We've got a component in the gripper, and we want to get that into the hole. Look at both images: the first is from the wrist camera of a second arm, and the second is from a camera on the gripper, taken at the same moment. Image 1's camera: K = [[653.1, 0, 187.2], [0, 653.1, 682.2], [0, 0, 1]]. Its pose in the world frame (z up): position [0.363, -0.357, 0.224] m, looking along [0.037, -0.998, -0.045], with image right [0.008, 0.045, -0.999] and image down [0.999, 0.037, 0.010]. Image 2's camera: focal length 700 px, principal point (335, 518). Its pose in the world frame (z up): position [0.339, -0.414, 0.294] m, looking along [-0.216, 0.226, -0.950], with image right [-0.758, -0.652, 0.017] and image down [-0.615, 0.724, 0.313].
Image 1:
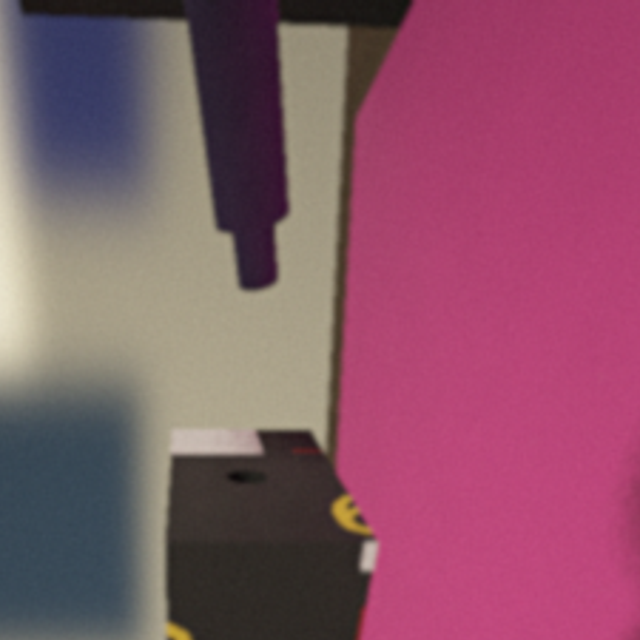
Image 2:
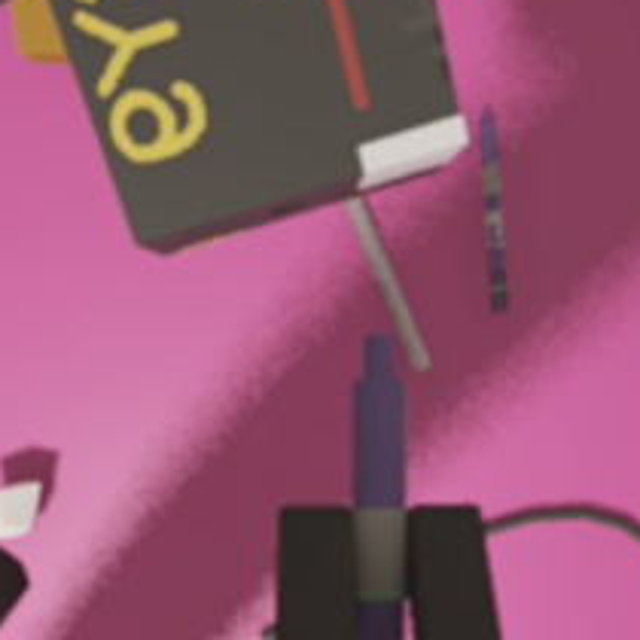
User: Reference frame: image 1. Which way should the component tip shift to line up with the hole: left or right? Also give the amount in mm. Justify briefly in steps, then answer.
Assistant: Tip at (258, 282), hole at (246, 477)
Gap along the axis ≈ 14.8 mm
Pushed straight in, it lands at (249, 459)
Its miss has a component of 1.3 px right
Scale that way ≈ 10.6 px/mm
Offset = 1.3 / 10.6 = 0.1 mm
So: left, 0.1 mm
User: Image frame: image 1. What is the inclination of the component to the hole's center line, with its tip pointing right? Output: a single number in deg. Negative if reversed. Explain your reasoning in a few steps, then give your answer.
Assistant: Tip at (258, 282)
10 mm back along its center line: (243, 134)
If it were straight, that would be at (266, 129)
The difference has a component of 22.1 px left
At about 13.42 px/mm, that's 22.1 / 13.42 = 1.6 mm
Its tail end leans asin(1.6 / 10) = 9° that way, so its tip points right
So: 9
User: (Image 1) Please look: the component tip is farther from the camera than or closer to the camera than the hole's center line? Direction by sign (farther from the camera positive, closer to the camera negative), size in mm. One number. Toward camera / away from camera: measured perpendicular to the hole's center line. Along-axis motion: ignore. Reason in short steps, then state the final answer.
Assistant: Image 1: tip at (258, 282), hole at (246, 477)
Image 2: tip at (378, 336), hole at (288, 208)
Let g be the gap along the axis, d the offset away from image 1's camera, and s the offset to the right in image 1
s ≈ 0.1 mm
In image 1 it looks 15.8 mm out along the axis: 0.95 g + 0.3 d = 15.8
In image 2 it looks 5.5 mm across the axis (right is positive): 0.99 d - 0.12 s = 5.5
Solving: g = 14.9 mm, d = 5.6 mm
So: 5.6
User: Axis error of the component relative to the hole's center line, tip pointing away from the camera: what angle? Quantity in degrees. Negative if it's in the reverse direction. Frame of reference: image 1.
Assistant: 17
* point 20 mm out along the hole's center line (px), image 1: (261, 205)
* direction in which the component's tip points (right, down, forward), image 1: [0.19, 0.61, 0.77]
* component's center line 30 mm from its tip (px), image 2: (379, 608)
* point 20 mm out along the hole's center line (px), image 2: (343, 397)
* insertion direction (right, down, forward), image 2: [-0.28, -0.92, -0.29]
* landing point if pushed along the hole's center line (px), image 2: (340, 193)
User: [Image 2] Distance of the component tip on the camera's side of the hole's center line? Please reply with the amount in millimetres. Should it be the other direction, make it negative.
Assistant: -1.0
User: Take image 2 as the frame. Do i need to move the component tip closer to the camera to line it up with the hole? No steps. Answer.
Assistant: yes
